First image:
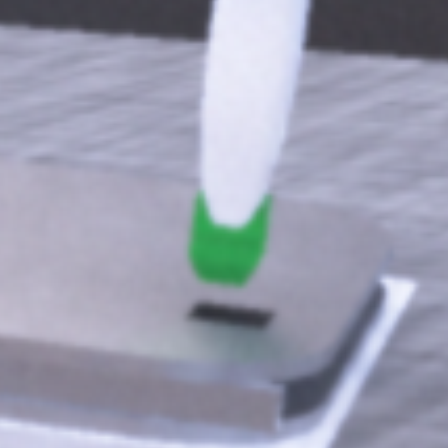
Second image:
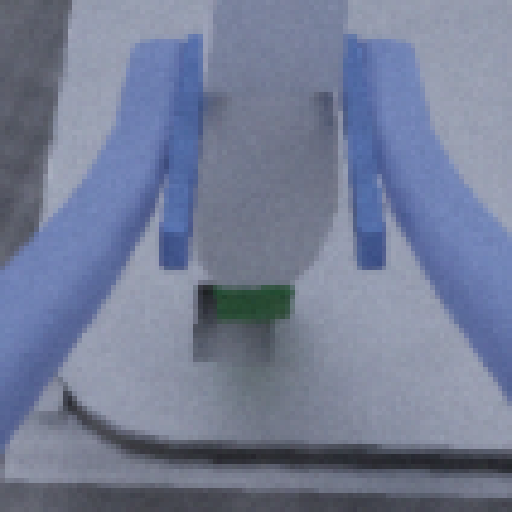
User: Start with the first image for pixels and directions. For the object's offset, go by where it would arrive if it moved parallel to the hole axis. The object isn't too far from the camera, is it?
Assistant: Yes, it is.
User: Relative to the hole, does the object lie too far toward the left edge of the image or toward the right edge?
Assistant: It lies too far toward the left edge.
